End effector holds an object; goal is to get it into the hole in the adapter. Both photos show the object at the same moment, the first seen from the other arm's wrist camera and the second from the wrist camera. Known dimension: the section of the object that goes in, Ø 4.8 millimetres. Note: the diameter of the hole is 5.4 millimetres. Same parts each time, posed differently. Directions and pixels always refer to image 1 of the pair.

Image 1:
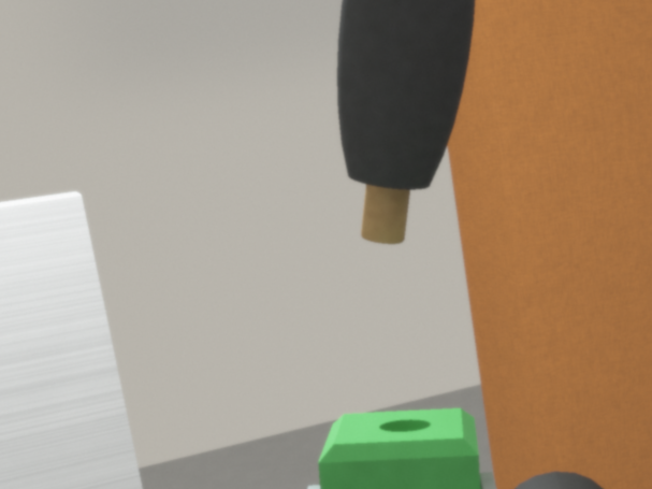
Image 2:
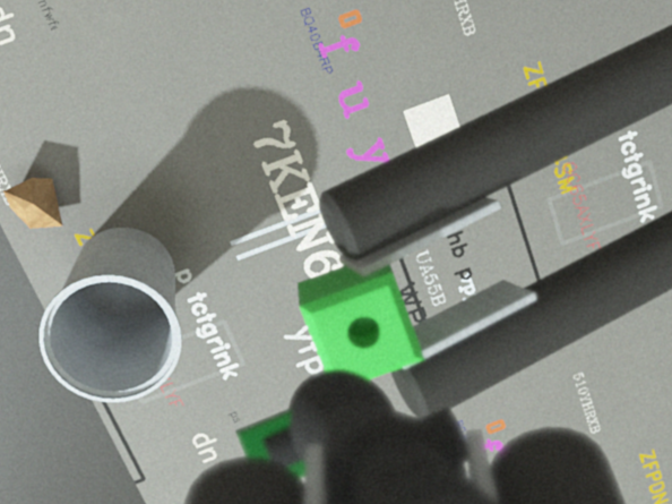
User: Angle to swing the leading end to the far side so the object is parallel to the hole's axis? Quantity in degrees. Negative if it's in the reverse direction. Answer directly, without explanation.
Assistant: -9
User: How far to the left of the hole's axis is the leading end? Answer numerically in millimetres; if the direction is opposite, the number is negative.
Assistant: 1.2
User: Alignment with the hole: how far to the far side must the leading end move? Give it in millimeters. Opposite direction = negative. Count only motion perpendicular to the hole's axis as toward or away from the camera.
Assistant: -8.6

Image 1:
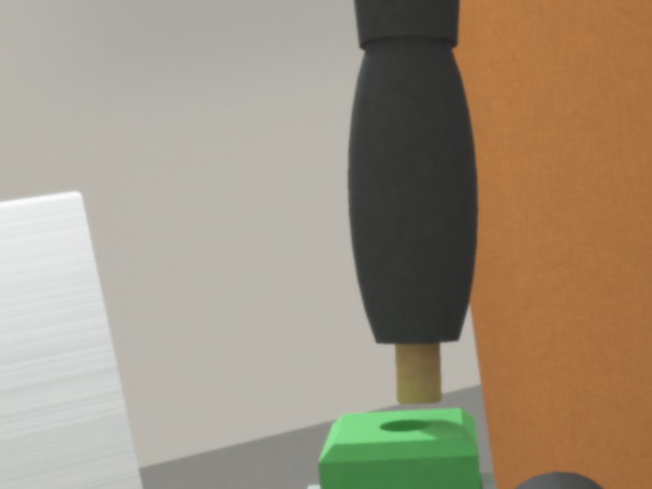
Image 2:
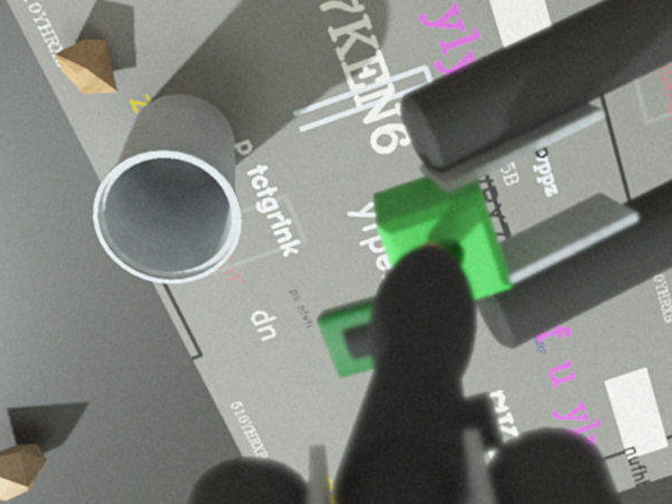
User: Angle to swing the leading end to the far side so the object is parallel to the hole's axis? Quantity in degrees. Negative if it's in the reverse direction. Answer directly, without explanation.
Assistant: 6
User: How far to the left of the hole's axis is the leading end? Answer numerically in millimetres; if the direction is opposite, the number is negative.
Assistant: -1.6
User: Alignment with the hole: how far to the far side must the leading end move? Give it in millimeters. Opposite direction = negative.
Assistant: -2.1

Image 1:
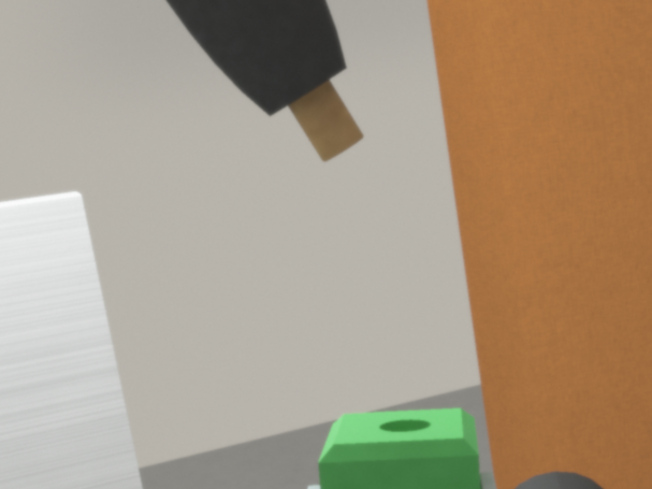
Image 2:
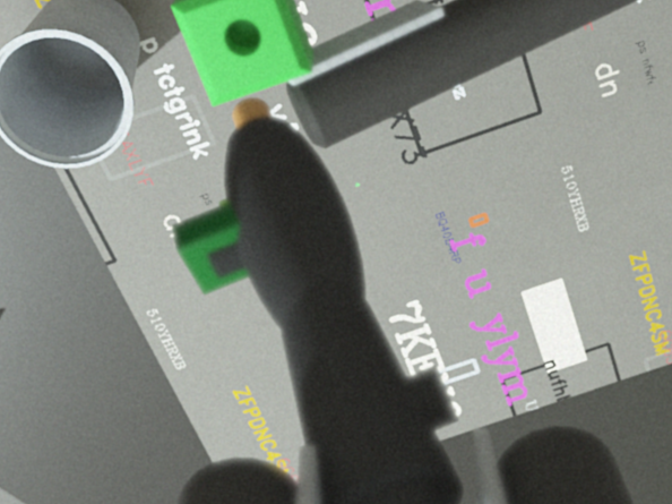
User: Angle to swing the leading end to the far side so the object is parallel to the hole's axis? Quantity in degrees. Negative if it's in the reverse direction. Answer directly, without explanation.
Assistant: -5
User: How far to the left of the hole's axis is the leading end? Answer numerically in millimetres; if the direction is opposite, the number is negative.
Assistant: 4.5
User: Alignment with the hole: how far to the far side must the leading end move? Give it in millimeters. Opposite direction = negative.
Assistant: 1.1

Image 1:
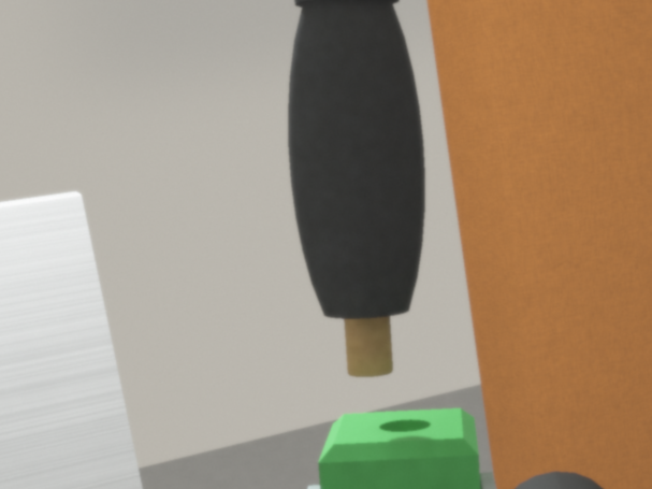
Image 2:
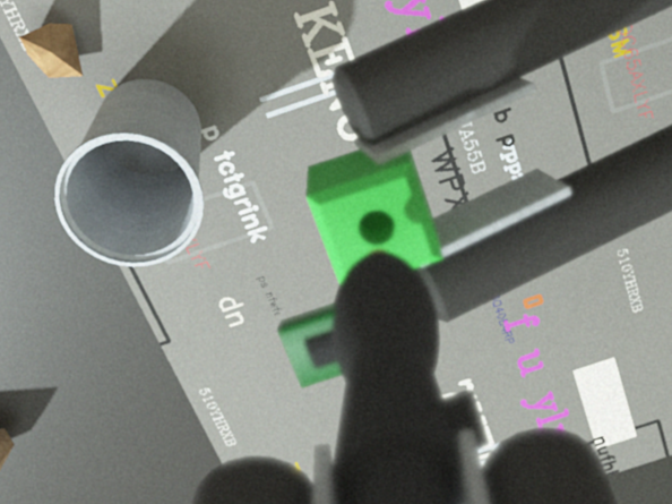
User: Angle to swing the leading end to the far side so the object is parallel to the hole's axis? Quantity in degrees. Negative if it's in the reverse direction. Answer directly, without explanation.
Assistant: 0
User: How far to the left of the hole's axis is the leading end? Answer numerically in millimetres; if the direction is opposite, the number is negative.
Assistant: 3.3
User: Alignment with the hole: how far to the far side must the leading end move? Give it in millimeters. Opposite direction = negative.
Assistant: -1.1
